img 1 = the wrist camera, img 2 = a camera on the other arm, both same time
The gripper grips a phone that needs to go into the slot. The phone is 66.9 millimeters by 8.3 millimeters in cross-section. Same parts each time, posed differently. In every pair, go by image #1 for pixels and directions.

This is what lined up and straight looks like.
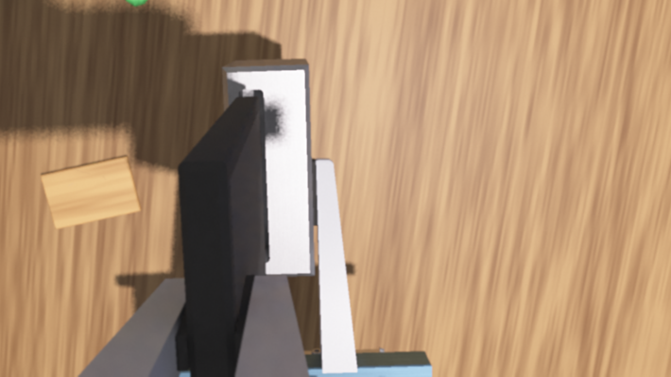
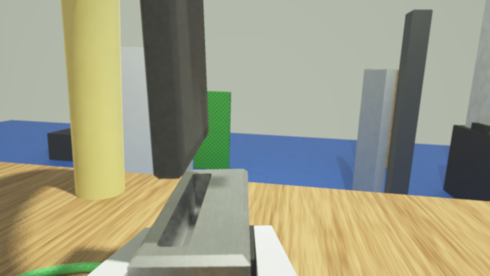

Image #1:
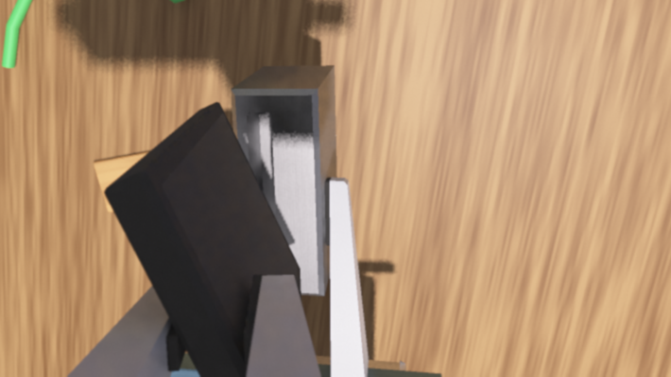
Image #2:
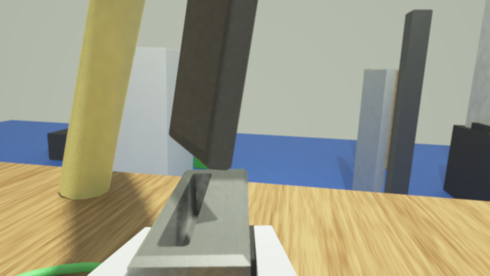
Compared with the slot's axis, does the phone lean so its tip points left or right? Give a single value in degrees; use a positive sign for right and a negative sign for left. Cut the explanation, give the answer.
-10.2

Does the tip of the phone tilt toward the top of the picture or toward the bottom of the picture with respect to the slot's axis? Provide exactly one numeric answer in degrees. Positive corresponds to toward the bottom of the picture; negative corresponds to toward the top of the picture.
5.9

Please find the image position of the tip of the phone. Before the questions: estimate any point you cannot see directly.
(250, 191)

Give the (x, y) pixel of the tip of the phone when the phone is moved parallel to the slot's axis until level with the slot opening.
(261, 175)

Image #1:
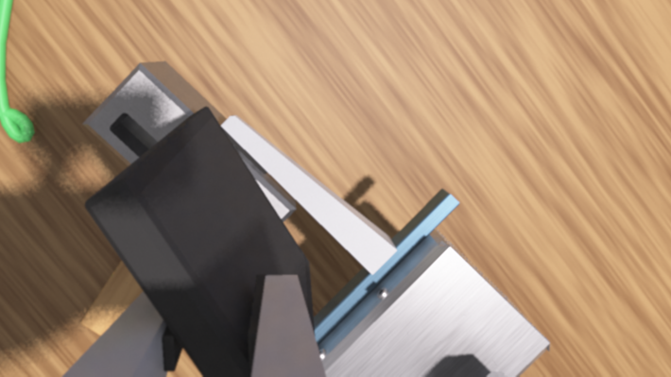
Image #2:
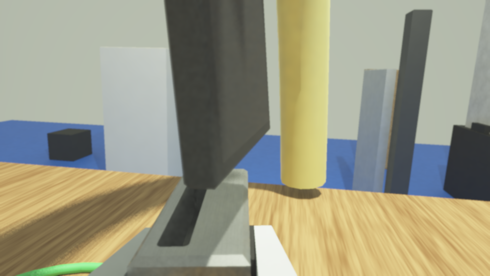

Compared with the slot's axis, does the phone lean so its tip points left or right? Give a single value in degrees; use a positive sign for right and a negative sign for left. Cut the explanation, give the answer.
1.7

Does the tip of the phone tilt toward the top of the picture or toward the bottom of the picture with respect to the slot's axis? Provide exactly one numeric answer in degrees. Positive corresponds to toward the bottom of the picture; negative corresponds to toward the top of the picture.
-2.1

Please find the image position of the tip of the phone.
(250, 191)

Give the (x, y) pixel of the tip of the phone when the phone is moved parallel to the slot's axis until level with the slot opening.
(252, 177)
